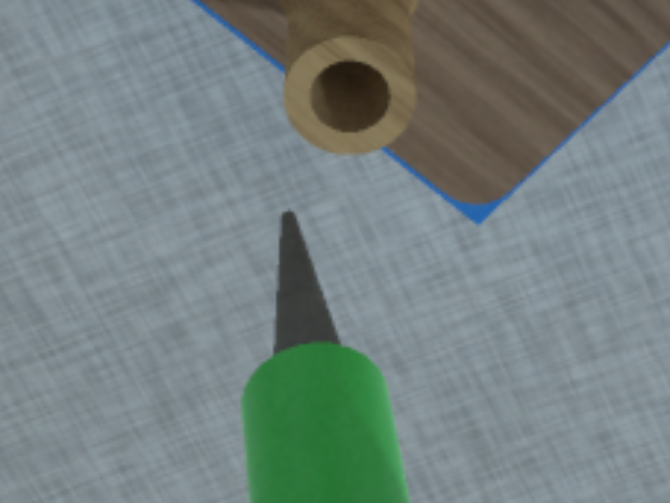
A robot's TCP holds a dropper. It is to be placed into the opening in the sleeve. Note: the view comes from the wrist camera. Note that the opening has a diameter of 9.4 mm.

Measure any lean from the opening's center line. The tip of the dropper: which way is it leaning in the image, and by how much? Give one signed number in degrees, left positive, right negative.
6°

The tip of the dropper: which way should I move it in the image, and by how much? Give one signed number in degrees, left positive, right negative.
-6°

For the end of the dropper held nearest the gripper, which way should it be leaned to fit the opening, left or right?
left

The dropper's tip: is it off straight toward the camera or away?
Toward, by 3°.

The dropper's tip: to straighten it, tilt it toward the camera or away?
Away, by 3°.

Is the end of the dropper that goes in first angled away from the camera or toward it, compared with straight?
toward

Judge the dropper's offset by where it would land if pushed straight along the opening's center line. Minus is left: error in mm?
-6.8 mm

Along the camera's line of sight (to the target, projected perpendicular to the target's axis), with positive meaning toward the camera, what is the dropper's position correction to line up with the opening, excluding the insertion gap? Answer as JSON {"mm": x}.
{"mm": 14.7}
